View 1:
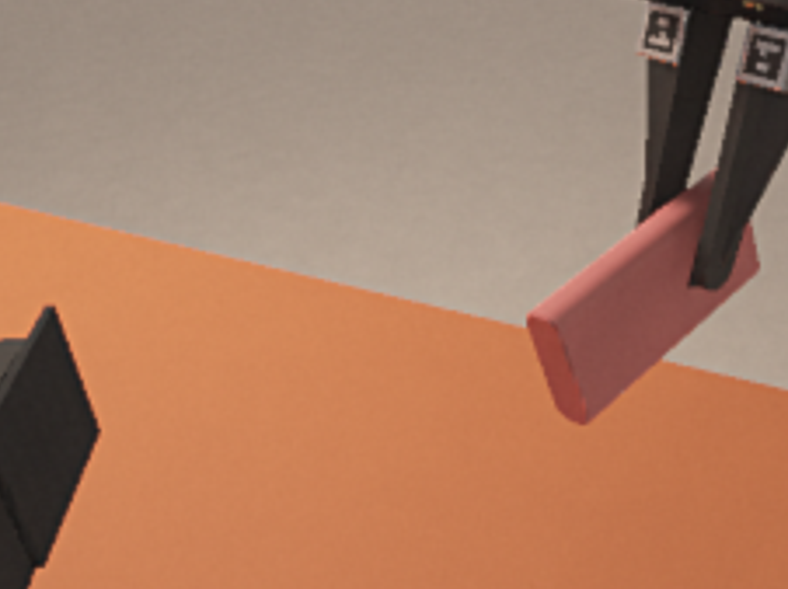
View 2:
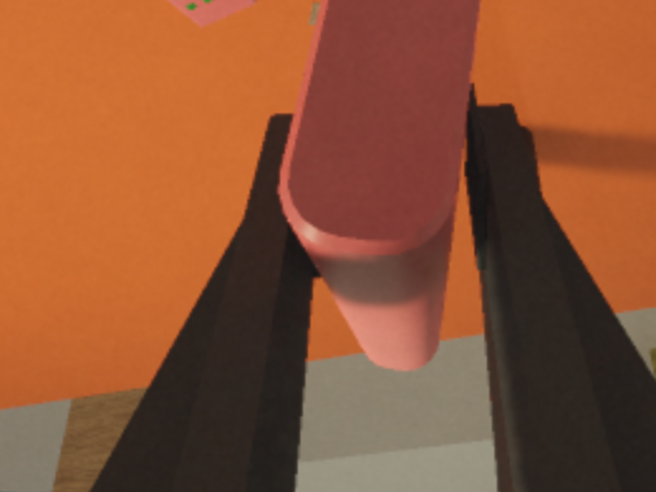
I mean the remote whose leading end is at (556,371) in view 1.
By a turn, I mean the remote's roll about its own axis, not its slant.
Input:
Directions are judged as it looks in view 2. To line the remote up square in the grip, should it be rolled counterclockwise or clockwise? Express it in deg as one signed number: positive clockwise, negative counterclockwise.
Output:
-11
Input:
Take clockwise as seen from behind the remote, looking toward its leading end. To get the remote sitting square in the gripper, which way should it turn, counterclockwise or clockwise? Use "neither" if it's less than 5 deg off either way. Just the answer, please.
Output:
Counterclockwise
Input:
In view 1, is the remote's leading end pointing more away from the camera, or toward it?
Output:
Toward
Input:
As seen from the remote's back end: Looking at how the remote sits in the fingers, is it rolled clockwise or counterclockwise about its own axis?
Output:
Clockwise
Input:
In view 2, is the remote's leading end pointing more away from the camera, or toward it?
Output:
Away
